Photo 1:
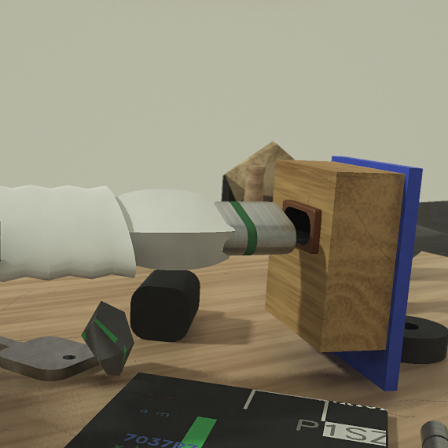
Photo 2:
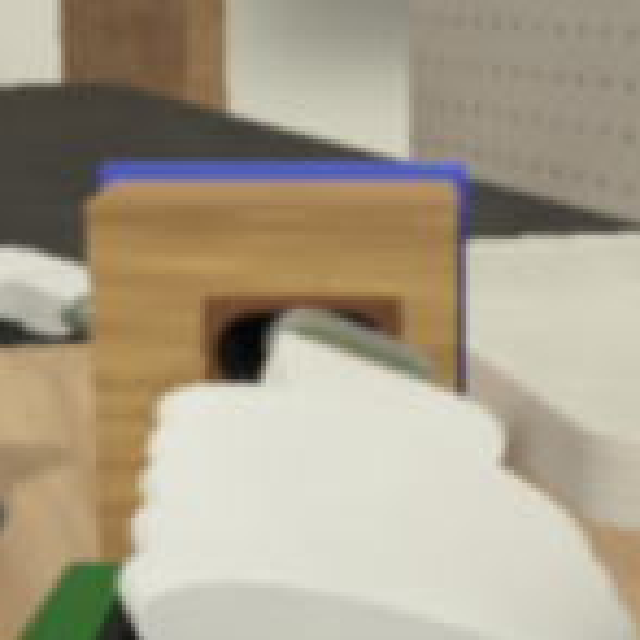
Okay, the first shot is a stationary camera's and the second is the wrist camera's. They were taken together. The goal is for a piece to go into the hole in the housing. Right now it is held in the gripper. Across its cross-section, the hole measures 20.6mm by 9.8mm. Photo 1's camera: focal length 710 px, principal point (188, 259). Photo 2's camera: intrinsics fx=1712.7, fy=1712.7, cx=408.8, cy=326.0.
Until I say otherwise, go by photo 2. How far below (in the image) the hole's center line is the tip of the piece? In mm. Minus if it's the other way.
0
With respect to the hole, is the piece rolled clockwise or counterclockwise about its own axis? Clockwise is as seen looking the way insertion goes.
Clockwise
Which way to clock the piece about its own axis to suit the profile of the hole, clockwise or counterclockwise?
Counterclockwise
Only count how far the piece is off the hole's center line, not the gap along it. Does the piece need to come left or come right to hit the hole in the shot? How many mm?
Left, 6 mm
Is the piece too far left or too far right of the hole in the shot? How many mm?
Right, 6 mm
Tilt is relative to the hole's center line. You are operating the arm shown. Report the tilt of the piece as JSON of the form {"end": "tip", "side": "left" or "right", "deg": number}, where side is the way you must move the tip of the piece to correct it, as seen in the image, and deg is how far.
{"end": "tip", "side": "right", "deg": 5}
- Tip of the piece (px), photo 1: (281, 227)
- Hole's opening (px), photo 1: (295, 225)
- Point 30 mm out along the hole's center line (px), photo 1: (198, 224)
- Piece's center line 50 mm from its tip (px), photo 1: (110, 228)
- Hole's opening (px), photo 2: (301, 352)
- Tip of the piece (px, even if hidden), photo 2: (349, 362)
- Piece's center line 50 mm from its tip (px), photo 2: (379, 494)
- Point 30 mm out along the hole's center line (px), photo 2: (283, 417)
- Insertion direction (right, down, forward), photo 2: [0.00, -0.21, 0.98]
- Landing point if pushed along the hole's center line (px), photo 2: (351, 349)
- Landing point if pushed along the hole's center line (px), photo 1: (304, 227)
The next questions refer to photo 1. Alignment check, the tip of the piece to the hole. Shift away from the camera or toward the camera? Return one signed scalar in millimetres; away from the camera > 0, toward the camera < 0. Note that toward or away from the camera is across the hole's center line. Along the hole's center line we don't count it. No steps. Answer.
6
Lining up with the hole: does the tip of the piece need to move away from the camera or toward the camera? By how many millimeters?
Away, 6 mm
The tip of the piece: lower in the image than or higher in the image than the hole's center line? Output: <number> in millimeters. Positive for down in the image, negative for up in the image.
1
